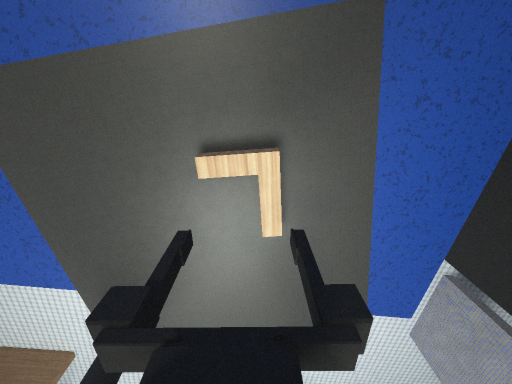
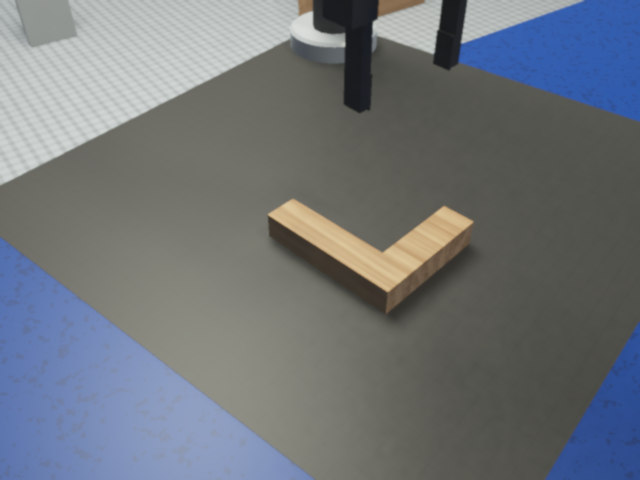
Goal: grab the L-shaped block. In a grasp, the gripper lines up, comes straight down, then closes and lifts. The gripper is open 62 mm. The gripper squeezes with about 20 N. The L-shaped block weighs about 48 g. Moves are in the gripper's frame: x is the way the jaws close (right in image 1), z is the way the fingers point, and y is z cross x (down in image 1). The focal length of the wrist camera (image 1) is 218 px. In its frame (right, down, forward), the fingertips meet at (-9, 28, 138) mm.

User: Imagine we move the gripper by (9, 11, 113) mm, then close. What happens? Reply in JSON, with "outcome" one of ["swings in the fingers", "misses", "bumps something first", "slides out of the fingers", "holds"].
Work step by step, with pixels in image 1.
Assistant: Open fingertips: (228, 187) and (283, 187)
Their height above the table: 17 mm
Way in: clear.
The fingers overlap it by 3 mm from their tips.
Width at the pads: 23 mm
Once gripped, the pads press on it head-on.
Weight: about 48 g
Center of mass: (254, 182), 18 mm horizontally from the middle of where it's gripped
The pads can hold that.
Answer: {"outcome": "holds"}
